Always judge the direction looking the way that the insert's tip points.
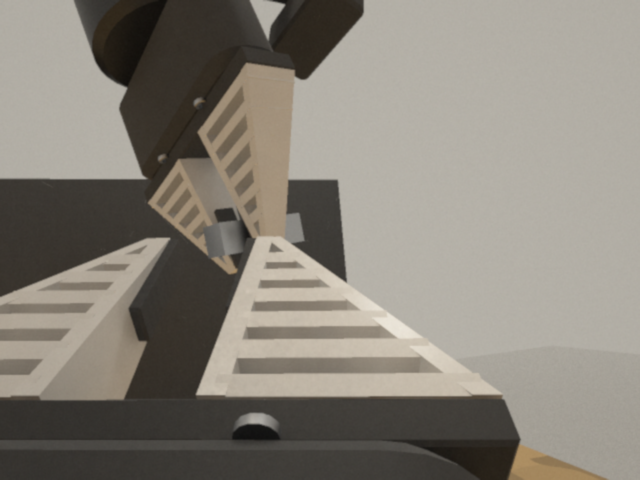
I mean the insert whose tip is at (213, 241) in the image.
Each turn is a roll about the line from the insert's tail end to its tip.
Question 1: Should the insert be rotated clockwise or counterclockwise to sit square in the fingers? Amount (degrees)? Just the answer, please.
17 degrees clockwise
